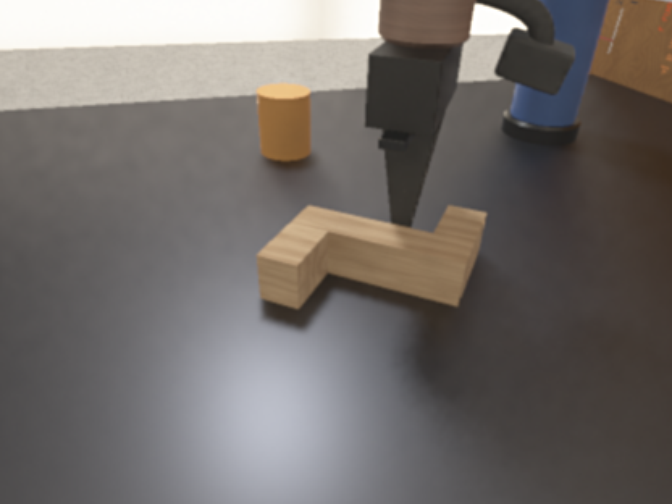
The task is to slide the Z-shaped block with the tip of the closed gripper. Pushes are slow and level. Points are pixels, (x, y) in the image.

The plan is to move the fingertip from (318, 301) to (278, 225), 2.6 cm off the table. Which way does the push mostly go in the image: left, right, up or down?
up

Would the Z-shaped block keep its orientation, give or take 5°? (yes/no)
no
